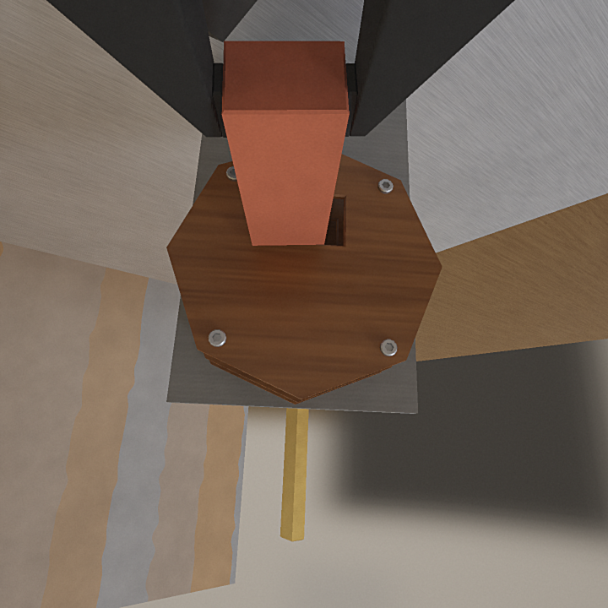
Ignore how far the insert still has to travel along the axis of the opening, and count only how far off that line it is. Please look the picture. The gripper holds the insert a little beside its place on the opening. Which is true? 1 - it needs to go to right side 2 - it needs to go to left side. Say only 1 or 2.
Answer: 1

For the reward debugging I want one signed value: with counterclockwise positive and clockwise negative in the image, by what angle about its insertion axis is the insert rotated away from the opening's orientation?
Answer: 4°

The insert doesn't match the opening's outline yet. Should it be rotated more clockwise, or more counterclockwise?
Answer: It should be rotated more clockwise.

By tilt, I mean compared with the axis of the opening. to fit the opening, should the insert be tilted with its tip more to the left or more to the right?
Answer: left

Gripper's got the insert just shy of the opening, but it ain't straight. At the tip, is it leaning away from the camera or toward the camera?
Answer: Away

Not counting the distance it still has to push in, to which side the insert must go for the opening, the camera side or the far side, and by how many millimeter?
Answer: To the far side, 4.8 mm.

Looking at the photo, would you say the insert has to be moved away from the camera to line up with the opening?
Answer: Yes

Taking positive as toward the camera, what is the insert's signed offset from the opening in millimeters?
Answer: +4.8 mm
